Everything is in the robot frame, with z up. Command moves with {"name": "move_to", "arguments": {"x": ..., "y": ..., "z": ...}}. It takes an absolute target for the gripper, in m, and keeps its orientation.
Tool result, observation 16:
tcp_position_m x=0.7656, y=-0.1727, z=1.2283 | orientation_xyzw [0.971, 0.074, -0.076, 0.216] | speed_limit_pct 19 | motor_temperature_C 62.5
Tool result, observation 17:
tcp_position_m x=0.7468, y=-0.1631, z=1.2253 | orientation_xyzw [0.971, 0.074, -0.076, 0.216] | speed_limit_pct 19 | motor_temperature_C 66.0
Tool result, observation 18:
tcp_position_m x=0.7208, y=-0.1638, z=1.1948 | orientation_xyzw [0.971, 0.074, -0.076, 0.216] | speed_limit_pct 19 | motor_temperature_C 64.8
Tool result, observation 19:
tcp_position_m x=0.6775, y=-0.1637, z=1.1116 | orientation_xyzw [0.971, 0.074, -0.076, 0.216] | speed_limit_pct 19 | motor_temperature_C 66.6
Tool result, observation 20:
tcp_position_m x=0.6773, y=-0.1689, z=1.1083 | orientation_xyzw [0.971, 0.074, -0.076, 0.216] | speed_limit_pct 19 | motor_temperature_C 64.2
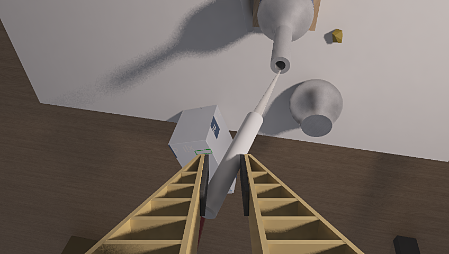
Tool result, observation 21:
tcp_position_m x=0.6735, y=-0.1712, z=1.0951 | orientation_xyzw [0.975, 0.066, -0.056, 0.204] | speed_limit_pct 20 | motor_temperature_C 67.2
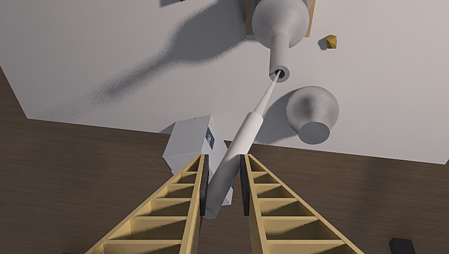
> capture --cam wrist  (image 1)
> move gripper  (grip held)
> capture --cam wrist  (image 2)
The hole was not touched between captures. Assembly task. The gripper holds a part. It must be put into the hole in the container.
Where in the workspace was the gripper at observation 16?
x=0.7656, y=-0.1727, z=1.2283

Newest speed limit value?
20%

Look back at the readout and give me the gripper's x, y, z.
x=0.6735, y=-0.1712, z=1.0951
